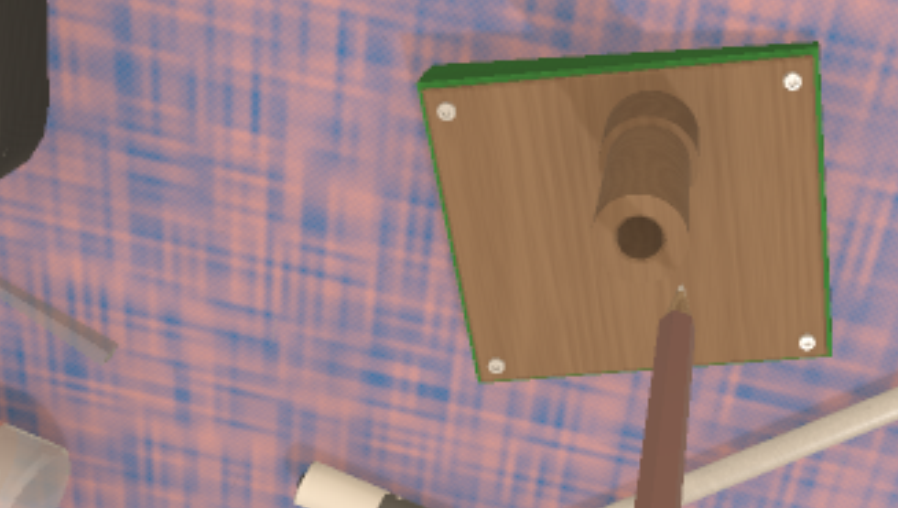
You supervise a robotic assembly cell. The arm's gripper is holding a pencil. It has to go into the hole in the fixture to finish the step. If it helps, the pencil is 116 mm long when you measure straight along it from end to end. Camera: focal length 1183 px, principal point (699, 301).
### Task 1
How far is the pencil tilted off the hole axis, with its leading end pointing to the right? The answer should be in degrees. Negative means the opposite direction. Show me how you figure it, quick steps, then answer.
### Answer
Leading end at (681, 286)
50 mm back along its center line: (665, 434)
If it were straight, that would be at (676, 420)
The difference has a component of 9.5 px to the left
At about 6.0 px/mm, that's 9.5 / 6.0 = 1.6 mm
Its tail end leans asin(1.6 / 50) = 2° that way, so its leading end points to the right
=> +2

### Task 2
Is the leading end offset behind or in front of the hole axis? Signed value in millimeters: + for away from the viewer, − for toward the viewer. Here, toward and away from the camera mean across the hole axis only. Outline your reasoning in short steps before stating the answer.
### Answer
Leading end at (681, 286), hole at (639, 239)
Gap along the axis ≈ 3.9 mm
Pushed straight in, it lands at (681, 277)
Its miss has a component of 35.0 px away from the viewer
Scale that way ≈ 4.42 px/mm
Offset = 35.0 / 4.42 = 7.9 mm
=> +7.9

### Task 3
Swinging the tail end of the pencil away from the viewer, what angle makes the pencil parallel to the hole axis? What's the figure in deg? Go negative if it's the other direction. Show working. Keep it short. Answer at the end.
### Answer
If it were straight, the pencil would be seen about 27° from end-on
It's seen about 30° from end-on
Its tail end leans 30 - 27 = 3° away from the viewer, so its leading end points toward the viewer
=> -3
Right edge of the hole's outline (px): (663, 241)
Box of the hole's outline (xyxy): [616, 217, 663, 260]
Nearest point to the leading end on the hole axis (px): (638, 247)
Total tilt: 4°
